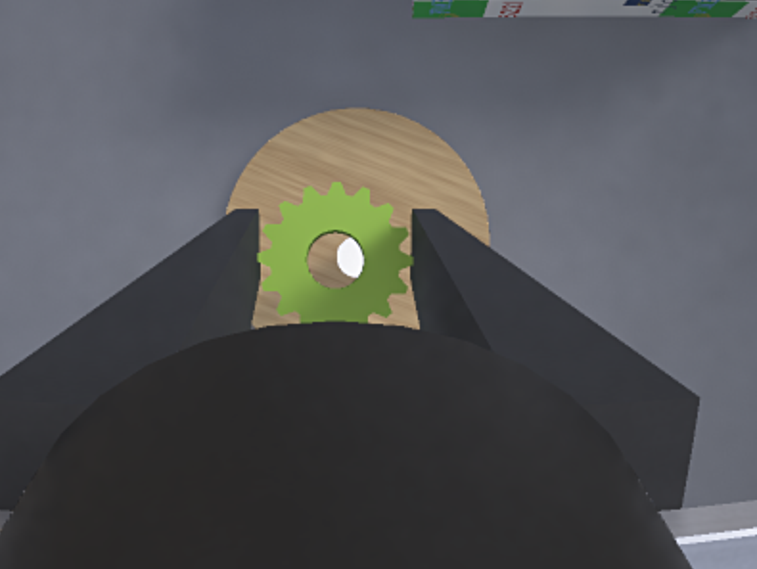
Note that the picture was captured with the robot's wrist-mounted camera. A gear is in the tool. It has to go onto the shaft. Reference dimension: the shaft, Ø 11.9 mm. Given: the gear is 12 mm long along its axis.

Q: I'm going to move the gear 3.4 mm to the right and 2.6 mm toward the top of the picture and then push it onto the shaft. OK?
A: No. Swing the gear's tail end 3.3° to the left, pivoting on its leading end. Then make that move, and slide it straight on.

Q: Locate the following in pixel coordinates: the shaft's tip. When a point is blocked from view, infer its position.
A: (357, 256)

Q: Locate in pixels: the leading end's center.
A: (335, 260)

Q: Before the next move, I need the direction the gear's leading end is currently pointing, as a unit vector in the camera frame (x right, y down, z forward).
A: [0.00, 0.14, 0.99]

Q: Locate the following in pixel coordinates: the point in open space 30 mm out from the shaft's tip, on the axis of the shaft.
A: (353, 253)

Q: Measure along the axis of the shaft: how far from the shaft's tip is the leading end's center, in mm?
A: Hard to tell from nearly end-on: probably 35 to 62 mm. A look from the side would help.

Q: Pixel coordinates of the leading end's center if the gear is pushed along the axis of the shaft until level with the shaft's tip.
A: (345, 265)

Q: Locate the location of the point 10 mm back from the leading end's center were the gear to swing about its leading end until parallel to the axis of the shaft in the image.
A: (332, 259)

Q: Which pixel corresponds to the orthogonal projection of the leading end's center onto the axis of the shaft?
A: (349, 249)

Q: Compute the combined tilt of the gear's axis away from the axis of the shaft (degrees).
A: 3.3°
